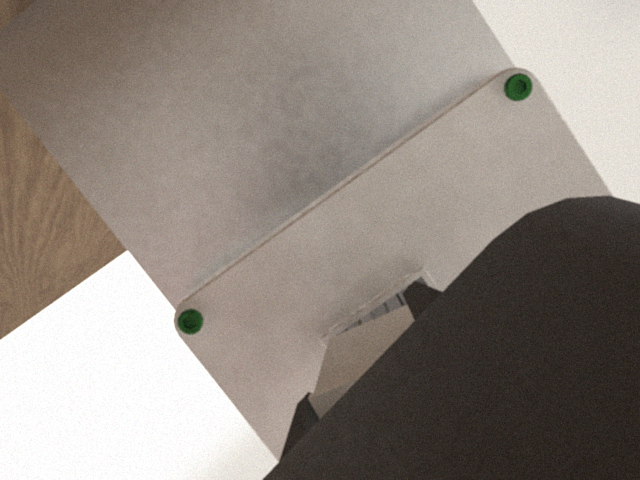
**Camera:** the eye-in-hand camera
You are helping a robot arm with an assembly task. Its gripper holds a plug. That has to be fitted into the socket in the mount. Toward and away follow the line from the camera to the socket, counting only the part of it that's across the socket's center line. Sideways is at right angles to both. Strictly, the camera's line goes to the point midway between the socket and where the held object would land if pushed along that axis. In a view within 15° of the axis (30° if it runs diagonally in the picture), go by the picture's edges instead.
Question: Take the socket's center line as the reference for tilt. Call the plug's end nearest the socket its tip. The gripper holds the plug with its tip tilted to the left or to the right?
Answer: The tip is tilted to the right.

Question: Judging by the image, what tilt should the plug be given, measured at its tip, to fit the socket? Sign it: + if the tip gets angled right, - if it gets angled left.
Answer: -10°

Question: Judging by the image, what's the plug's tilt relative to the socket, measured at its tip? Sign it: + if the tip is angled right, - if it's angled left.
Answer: 10°

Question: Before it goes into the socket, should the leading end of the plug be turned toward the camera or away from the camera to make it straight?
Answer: away

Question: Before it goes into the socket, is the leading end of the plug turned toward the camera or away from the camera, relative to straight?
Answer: toward

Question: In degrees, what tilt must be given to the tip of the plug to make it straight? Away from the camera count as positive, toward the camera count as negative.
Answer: +3°

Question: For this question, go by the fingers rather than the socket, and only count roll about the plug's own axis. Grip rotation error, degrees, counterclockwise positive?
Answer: -21°

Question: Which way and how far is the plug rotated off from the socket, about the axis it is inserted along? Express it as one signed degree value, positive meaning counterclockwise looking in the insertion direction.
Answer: -8°

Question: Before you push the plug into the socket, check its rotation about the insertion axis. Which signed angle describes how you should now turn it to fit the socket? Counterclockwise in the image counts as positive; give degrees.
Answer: +8°
